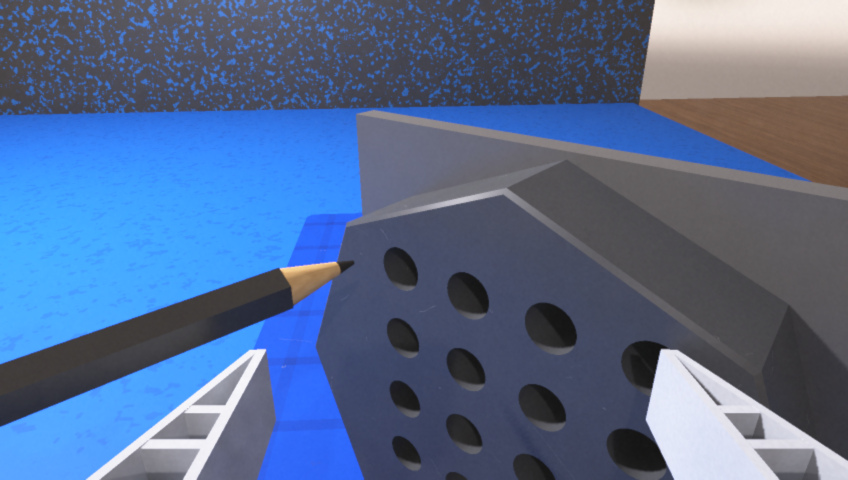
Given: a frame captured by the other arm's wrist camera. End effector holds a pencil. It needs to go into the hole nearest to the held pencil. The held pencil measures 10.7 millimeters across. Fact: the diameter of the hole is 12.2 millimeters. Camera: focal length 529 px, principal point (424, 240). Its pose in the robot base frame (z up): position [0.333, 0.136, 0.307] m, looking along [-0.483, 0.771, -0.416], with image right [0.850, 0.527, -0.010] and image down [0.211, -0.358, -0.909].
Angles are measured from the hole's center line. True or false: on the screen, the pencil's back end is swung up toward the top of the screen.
True

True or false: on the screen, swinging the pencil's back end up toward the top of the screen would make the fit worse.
True

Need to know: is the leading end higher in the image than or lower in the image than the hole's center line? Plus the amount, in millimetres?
6.8 mm higher

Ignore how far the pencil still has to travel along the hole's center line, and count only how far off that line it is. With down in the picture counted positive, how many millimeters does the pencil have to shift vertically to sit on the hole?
6.8 mm

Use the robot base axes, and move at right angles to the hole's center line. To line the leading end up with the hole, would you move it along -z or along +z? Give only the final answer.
-z

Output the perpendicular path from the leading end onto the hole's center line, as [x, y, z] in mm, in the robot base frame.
[1.9, -0.3, -7.0]

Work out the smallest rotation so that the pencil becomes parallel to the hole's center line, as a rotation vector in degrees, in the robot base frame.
[0, 0, 8]

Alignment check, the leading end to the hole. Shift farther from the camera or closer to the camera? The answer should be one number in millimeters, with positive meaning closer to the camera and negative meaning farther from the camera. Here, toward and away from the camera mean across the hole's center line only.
-2.5

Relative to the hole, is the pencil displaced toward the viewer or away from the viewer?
Toward the viewer

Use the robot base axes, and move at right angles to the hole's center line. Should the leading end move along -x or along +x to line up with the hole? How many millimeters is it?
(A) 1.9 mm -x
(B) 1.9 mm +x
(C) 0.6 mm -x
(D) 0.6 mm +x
B

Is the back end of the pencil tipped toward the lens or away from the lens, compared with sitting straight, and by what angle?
Away from the lens, 6.4°
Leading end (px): (353, 262)
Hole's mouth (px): (400, 269)
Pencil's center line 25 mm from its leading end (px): (255, 299)
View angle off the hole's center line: 50.0 degrees
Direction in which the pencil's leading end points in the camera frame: [0.74, -0.28, 0.60]
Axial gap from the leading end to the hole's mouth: 14.2 mm
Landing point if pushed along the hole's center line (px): (394, 242)
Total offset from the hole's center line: 7.3 mm
